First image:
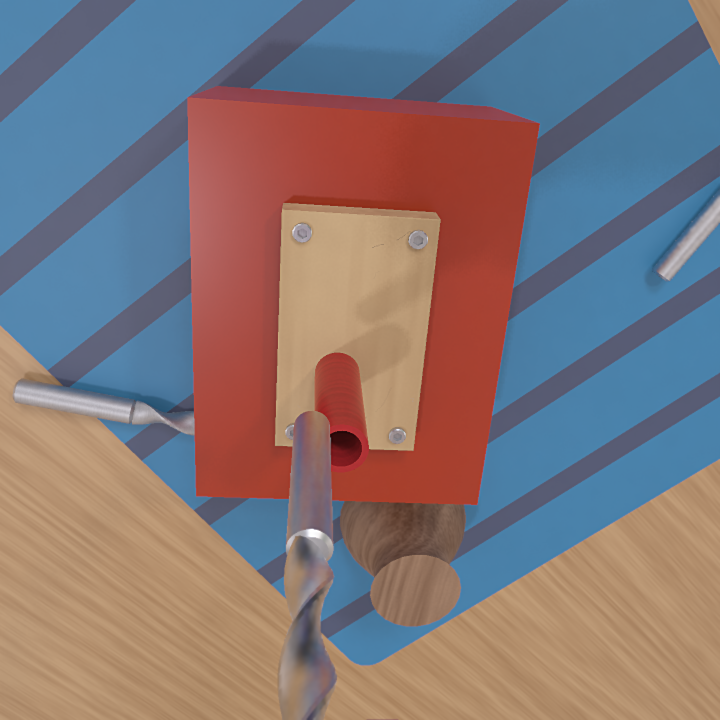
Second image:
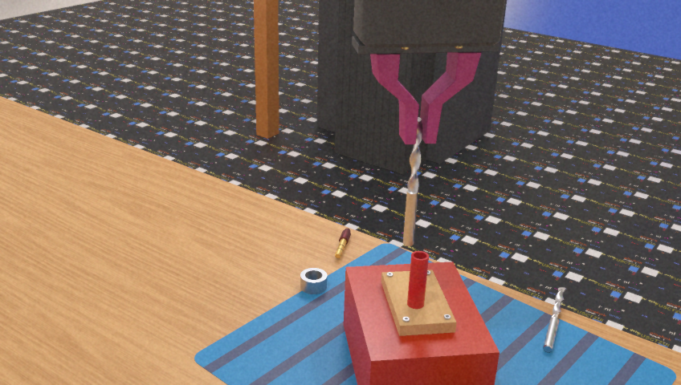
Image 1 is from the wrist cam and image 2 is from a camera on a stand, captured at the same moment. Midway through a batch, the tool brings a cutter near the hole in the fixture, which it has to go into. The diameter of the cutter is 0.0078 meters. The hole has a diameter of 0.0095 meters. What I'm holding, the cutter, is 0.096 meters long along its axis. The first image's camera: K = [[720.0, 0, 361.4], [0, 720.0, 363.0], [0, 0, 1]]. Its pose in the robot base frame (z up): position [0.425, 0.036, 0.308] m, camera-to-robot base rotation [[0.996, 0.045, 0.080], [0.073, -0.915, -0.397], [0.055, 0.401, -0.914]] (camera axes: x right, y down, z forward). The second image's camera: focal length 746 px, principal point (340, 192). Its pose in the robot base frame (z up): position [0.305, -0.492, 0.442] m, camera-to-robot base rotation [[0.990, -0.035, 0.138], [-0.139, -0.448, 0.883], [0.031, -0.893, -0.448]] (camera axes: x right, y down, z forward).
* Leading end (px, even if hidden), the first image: (311, 425)
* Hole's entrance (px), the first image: (341, 448)
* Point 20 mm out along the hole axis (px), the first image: (344, 498)
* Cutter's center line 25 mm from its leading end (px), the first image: (310, 489)
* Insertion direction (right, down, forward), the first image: [-0.05, -0.40, 0.91]
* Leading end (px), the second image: (408, 244)
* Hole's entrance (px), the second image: (420, 255)
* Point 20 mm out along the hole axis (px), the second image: (422, 231)
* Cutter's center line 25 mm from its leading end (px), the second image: (410, 213)
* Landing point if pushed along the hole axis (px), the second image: (407, 249)
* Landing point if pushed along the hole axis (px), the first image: (312, 414)

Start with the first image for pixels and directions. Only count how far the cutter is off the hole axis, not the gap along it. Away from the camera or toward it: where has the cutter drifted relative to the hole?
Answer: Toward it

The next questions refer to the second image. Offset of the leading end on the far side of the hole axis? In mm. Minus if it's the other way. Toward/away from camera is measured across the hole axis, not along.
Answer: 6.3

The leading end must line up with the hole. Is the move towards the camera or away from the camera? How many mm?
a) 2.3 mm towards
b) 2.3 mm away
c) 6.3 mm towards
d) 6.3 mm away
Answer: c
